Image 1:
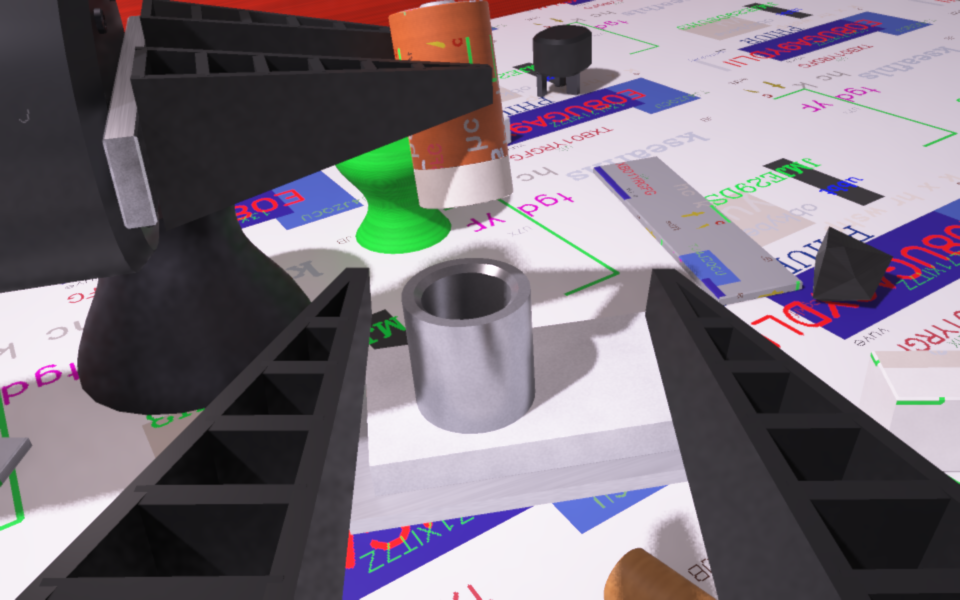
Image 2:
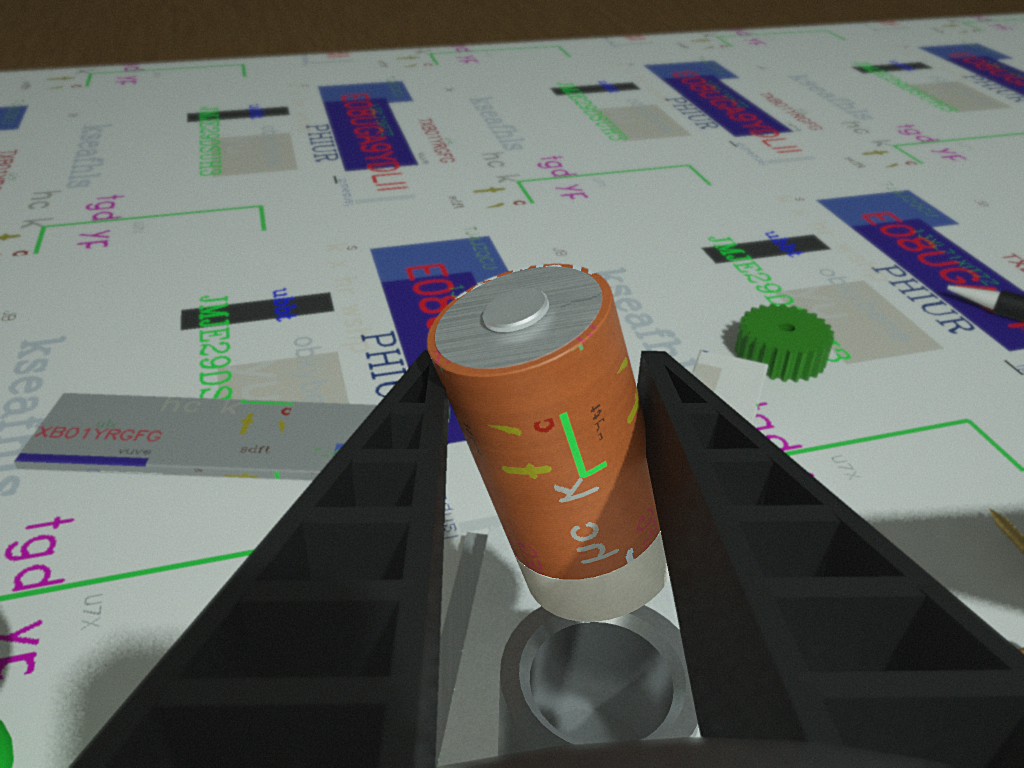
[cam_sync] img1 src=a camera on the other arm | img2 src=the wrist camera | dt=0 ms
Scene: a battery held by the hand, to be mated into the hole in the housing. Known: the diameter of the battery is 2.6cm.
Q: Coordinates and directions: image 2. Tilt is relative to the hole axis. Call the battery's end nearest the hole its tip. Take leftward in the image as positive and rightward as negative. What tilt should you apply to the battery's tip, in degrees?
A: 17°
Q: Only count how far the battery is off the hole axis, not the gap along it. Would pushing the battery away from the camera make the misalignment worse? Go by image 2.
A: Yes
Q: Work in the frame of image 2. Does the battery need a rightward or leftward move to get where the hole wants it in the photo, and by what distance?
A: Rightward, 3.0 mm
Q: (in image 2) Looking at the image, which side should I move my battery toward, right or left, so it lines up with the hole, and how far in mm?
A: Right, 3.0 mm
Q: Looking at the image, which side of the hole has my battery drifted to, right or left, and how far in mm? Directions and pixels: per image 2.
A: Left, 3.0 mm
